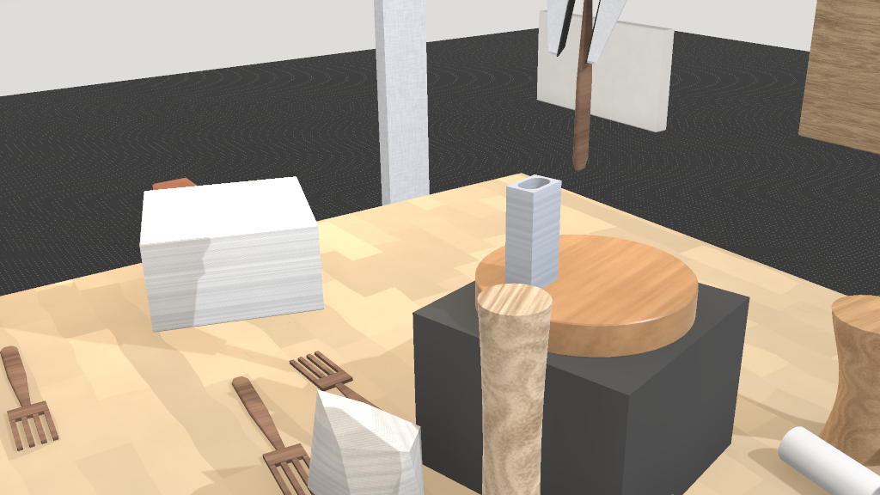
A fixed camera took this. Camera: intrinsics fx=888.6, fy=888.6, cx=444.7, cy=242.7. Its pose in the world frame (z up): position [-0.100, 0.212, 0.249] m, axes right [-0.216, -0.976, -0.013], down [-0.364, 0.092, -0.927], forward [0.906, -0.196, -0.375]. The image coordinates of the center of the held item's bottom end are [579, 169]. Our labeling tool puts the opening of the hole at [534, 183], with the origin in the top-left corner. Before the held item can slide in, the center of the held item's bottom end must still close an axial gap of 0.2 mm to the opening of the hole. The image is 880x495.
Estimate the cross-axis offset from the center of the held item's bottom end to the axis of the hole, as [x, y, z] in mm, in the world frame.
[-13.1, 24.4, 0.0]

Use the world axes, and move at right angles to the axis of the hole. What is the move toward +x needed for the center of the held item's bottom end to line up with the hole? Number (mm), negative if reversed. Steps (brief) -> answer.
Move to the right ≈ -18.6 mm, along [-0.34, -0.94, 0.00]
Move further from the camera ≈ -20.6 mm, along [0.94, -0.34, 0.00]
x: -18.6 × -0.34 + -20.6 × 0.94 = -13.0 mm
=> -13.0

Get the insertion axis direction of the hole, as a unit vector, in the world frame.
[0.00, 0.00, -1.00]

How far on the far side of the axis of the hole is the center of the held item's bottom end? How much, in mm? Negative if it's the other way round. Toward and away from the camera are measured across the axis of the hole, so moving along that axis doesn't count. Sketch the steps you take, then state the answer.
Bottom at [579, 169], hole at [534, 183]
Gap along the axis ≈ 0.2 mm
Pushed straight in, it lands at [579, 169]
Its miss has a component of 15.2 px further from the camera
Scale that way ≈ 0.74 px/mm
Offset = 15.2 / 0.74 = 20.5 mm
=> 20.5

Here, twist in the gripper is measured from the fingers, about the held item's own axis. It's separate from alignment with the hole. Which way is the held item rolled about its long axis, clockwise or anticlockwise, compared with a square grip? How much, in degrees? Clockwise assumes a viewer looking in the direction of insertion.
clockwise, 24°

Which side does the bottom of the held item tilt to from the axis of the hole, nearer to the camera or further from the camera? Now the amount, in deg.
0°

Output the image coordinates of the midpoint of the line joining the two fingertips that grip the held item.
[574, 55]

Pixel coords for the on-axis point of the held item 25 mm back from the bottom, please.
[582, 110]

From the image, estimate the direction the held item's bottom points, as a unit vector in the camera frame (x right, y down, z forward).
[0.01, 0.93, 0.37]
